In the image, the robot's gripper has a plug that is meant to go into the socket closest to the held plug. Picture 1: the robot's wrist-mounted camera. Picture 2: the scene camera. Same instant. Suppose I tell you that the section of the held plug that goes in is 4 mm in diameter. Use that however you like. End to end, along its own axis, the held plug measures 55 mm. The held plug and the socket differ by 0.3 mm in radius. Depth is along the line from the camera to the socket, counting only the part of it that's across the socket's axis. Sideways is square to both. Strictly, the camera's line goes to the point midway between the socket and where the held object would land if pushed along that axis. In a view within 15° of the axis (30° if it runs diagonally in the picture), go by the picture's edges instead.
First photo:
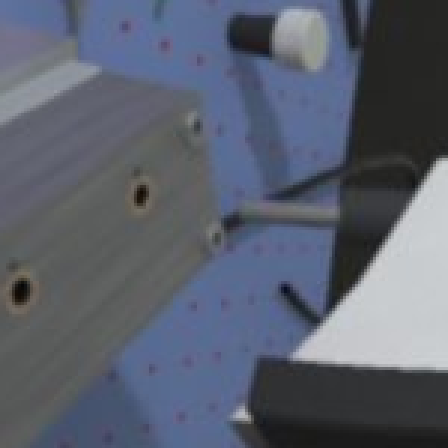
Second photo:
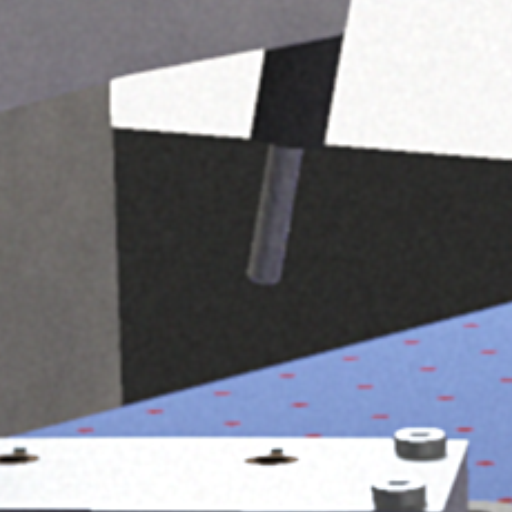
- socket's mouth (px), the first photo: (141, 195)
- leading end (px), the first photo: (241, 209)
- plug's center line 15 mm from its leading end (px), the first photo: (329, 216)
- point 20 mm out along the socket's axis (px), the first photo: (235, 220)
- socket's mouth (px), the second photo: (271, 460)
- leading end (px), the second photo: (262, 281)
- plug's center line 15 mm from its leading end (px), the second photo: (283, 164)
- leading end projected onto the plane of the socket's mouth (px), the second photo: (266, 454)
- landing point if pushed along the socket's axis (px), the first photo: (134, 181)

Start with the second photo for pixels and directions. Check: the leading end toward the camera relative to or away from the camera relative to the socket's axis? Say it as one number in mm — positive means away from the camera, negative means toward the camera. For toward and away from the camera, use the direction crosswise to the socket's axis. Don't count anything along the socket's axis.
3.6

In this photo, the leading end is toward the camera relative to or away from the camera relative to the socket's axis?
away

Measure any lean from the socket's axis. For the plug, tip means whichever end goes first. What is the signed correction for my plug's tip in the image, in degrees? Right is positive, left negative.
11°

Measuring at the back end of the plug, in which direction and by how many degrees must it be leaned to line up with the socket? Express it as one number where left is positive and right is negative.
+11°
